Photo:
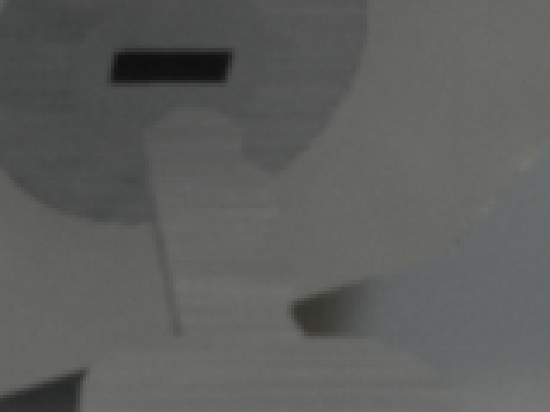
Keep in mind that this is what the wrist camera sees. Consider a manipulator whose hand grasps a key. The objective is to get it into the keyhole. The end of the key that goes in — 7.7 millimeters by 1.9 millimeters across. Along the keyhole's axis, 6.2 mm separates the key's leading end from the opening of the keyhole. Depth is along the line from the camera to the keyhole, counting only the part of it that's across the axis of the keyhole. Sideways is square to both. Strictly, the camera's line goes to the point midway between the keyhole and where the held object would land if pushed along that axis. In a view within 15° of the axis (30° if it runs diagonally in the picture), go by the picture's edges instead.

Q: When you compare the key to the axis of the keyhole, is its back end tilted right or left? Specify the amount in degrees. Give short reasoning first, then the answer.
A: Leading end at (193, 119)
20 mm back along its center line: (238, 312)
If it were straight, that would be at (273, 318)
The difference has a component of 29.9 px left
At about 17.53 px/mm, that's 29.9 / 17.53 = 1.7 mm
Its back end leans asin(1.7 / 20) = 5° that way, so its leading end points right
Final answer: 5 degrees left
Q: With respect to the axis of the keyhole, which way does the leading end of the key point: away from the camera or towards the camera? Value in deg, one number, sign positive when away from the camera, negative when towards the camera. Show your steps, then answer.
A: Leading end at (193, 119)
20 mm back along its center line: (238, 312)
If it were straight, that would be at (273, 318)
The difference has a component of 17.1 px towards the camera
At about 11.98 px/mm, that's 17.1 / 11.98 = 1.4 mm
Its back end leans asin(1.4 / 20) = 4° that way, so its leading end points away from the camera
Final answer: 4
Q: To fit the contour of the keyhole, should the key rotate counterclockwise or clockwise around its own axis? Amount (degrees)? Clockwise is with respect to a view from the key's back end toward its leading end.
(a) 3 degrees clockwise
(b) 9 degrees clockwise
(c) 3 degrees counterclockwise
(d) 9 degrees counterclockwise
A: a
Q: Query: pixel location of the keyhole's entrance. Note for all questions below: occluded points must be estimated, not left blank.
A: (170, 66)
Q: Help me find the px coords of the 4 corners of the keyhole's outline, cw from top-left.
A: (114, 50), (234, 49), (225, 82), (107, 84)
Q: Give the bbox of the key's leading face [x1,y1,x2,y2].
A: [173, 107, 212, 131]
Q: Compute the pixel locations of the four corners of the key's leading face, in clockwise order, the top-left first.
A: (177, 107), (212, 107), (208, 131), (173, 131)
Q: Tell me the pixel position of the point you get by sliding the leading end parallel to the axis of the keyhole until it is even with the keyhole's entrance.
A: (171, 66)
